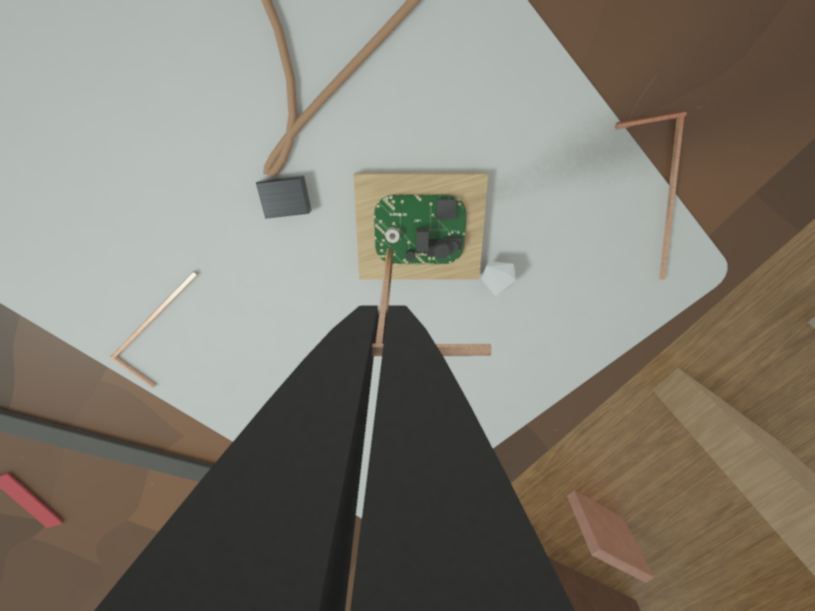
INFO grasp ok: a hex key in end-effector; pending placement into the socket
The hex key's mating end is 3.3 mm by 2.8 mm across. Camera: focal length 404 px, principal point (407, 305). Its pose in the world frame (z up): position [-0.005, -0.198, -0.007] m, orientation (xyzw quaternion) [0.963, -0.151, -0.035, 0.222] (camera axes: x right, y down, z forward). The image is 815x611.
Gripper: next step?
It's lined up and straight, so guide it straight in.
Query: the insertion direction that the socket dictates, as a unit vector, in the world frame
[0.00, 0.00, -1.00]
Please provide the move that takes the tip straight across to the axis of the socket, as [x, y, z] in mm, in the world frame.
[0.1, -0.2, 0.0]
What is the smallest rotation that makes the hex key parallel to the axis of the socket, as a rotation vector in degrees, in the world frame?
[0, 0, 0]
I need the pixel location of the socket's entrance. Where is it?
(392, 236)
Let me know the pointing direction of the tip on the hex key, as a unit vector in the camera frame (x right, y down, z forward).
[0.00, -0.44, 0.90]
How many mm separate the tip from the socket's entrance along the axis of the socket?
21.7 mm
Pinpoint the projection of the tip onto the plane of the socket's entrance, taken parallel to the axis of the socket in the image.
(392, 236)
